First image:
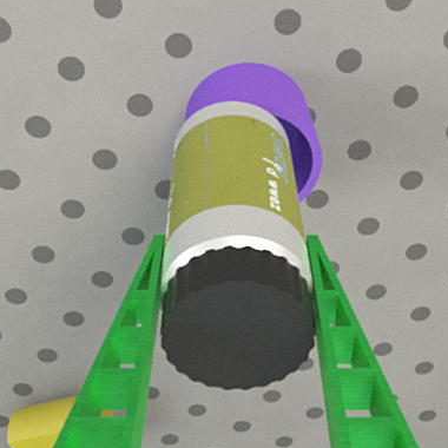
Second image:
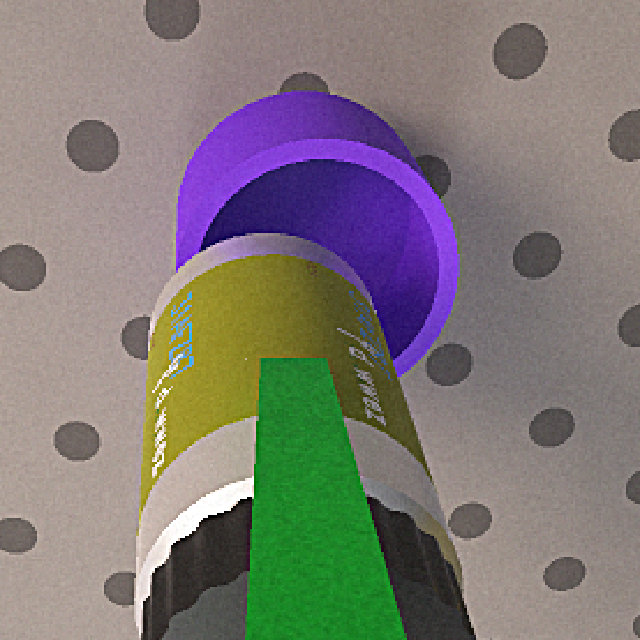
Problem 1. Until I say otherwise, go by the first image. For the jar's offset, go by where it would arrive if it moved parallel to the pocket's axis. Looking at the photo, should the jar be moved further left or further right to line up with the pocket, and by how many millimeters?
Further right, 6.7 mm

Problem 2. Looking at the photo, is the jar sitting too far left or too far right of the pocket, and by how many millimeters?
Too far left, 6.7 mm

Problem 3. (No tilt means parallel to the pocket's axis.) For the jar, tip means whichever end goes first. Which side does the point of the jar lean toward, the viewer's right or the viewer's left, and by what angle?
The viewer's right, 2°

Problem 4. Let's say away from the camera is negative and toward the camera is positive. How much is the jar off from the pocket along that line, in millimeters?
+10.2 mm

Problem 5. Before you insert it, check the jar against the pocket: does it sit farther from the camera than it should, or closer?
Closer
